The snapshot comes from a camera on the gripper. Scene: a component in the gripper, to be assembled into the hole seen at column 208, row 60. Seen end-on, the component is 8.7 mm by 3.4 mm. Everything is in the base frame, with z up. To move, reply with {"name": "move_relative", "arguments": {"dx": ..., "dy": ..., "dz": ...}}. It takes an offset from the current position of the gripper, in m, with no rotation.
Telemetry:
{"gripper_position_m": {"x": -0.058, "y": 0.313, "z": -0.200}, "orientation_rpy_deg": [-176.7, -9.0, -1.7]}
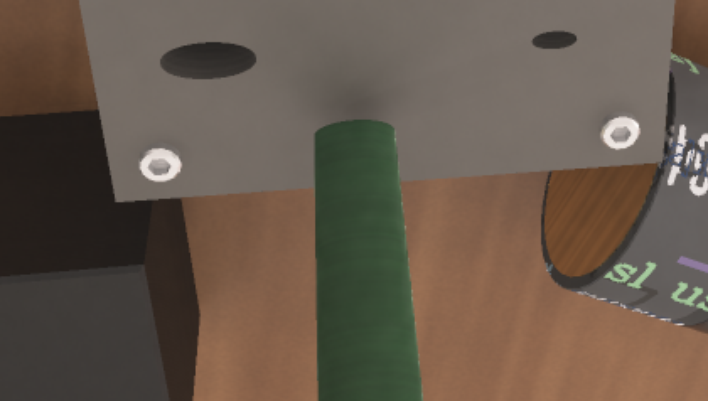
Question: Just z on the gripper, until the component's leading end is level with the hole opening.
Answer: {"name": "move_relative", "arguments": {"dx": 0.000, "dy": 0.000, "dz": -0.002}}
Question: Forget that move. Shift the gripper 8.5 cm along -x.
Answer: {"name": "move_relative", "arguments": {"dx": -0.085, "dy": 0.000, "dz": 0.000}}
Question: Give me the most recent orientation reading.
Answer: [-176.7, -9.0, -1.7]
